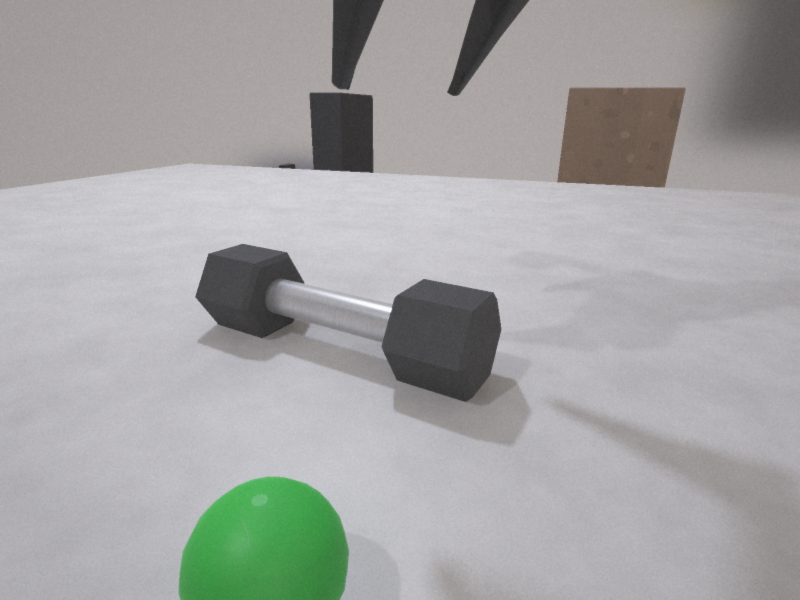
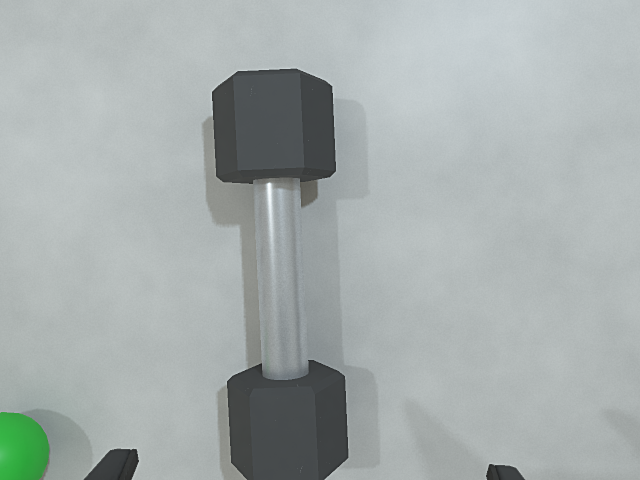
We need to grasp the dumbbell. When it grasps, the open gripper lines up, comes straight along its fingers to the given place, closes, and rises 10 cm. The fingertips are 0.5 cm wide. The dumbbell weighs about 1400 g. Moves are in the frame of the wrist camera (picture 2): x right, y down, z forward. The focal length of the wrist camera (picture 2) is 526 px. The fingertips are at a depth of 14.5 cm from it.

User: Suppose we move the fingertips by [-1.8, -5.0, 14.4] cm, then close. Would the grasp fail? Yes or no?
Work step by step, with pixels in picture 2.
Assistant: Open fingertips: [196, 255] and [371, 263]
Their height above the table: 0.9 cm
Way in: clear.
The fingers overlap it by 3.3 cm from their tips.
Width at the pads: 2.2 cm
Once gripped, the pads press on it about 10° from head-on.
Weight: about 1400 g
Center of mass: [281, 277]
The pads can hold that.
Answer: No

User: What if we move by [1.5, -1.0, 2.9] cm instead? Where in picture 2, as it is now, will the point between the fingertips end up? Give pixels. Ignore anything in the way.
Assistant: [359, 396]

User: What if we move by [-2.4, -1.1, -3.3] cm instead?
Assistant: [196, 477]

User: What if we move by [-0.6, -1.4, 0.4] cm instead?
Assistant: [290, 405]

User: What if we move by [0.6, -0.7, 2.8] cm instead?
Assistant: [332, 403]

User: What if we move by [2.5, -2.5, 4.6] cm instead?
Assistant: [383, 340]

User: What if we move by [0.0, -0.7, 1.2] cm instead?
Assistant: [313, 420]

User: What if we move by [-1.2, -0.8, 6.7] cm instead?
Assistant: [285, 370]

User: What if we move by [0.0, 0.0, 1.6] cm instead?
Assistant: [313, 439]
